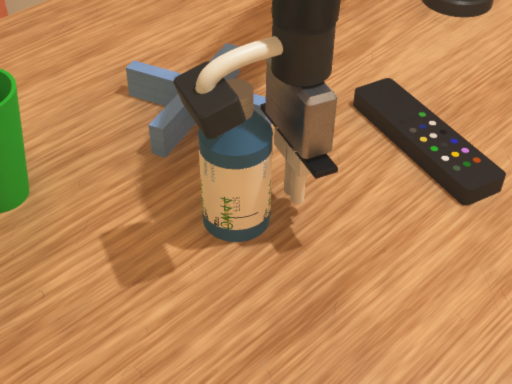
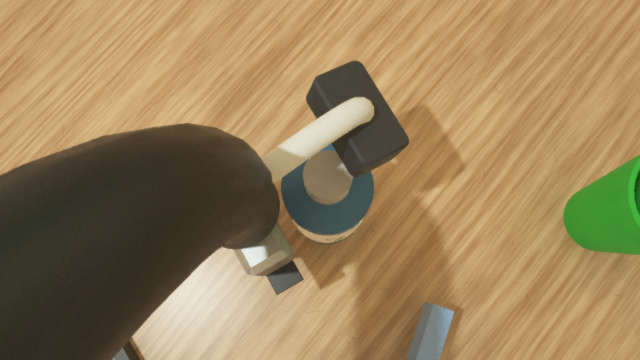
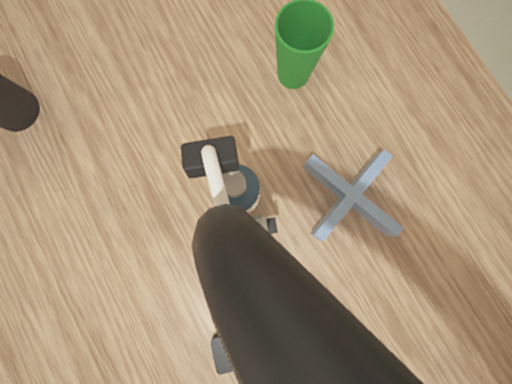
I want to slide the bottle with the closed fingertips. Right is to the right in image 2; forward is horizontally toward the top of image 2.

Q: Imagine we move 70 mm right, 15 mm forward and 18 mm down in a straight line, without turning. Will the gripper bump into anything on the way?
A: Yes
